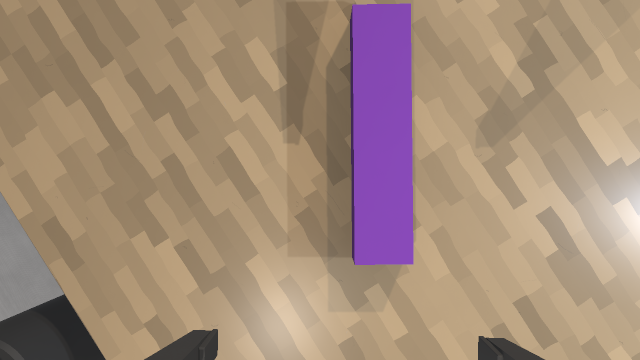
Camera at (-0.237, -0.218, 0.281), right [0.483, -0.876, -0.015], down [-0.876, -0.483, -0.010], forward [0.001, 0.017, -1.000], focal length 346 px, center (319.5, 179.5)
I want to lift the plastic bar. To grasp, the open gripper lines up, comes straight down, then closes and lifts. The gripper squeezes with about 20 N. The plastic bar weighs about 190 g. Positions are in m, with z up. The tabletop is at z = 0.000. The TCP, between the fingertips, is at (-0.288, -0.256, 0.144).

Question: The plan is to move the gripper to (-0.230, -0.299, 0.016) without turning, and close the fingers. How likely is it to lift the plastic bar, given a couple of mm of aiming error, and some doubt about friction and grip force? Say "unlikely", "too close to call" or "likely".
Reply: too close to call

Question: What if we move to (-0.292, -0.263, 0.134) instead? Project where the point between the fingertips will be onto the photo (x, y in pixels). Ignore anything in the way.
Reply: (355, 350)

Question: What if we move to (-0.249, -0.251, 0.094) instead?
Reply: (367, 233)

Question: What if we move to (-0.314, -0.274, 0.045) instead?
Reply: (342, 323)
